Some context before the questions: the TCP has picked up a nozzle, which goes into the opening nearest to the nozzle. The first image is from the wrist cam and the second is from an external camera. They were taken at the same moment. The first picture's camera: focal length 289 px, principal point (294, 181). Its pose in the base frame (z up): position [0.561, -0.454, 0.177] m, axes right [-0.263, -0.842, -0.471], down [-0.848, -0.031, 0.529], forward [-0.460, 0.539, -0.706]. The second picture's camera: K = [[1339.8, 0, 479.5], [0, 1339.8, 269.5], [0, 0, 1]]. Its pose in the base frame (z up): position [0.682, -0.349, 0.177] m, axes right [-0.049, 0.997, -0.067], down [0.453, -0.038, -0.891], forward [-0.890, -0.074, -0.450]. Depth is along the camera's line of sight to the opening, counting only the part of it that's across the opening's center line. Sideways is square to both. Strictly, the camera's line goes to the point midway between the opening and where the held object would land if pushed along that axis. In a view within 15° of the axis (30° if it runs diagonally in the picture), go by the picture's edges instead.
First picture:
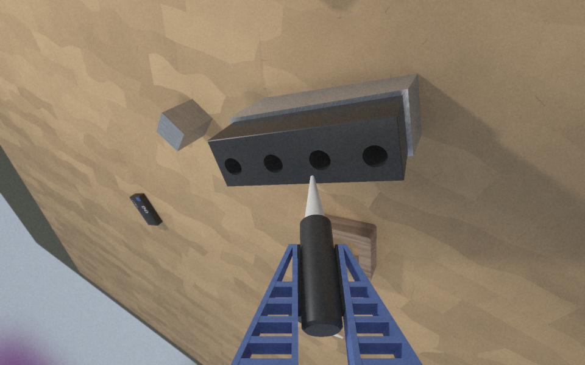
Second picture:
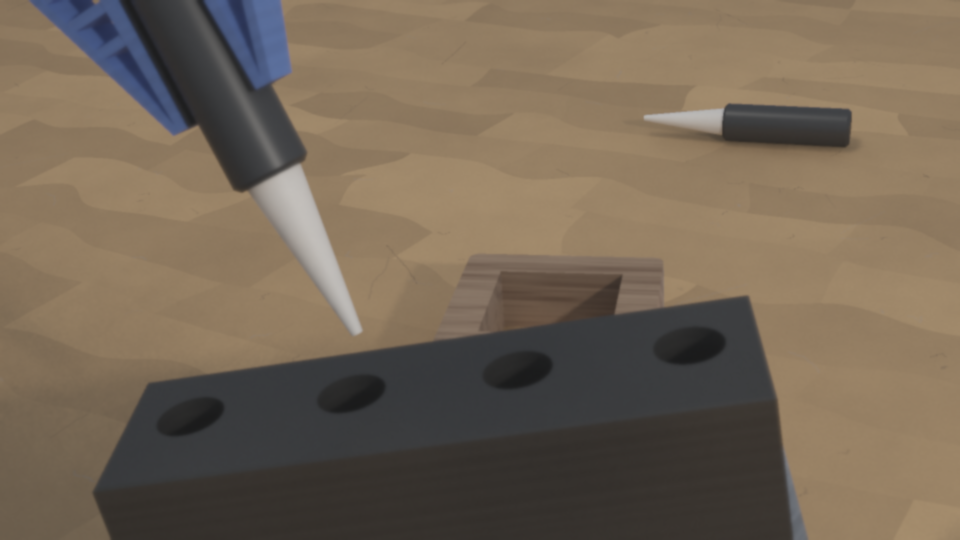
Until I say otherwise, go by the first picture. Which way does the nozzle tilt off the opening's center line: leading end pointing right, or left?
left
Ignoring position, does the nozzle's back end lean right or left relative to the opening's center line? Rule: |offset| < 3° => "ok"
right
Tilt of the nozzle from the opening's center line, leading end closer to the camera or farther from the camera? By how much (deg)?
0°
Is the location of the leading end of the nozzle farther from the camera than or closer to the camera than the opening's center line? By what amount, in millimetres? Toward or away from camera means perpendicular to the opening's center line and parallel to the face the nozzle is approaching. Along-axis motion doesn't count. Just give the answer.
farther, 5.0 mm
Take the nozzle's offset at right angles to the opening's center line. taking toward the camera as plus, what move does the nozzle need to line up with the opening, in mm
+5.0 mm
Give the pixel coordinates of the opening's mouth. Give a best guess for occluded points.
(319, 160)
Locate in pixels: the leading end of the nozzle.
(312, 176)
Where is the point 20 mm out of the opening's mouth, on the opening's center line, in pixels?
(306, 181)
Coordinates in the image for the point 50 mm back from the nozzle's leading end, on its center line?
(318, 270)
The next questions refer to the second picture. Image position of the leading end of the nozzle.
(357, 333)
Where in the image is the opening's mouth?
(351, 393)
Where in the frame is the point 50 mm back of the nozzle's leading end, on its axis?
(207, 53)
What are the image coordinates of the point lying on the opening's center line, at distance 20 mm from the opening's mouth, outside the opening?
(321, 284)
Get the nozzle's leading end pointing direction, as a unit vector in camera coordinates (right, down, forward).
[0.45, 0.88, 0.13]
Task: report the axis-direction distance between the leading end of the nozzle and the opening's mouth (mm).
8.2 mm
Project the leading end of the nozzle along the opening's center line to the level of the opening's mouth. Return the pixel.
(368, 376)
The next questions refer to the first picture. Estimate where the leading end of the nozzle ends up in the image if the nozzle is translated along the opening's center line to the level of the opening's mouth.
(317, 168)
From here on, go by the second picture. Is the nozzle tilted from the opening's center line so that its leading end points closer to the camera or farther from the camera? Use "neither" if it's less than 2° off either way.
closer
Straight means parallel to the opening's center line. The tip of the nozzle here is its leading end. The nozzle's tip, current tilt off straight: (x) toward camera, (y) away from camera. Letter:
x
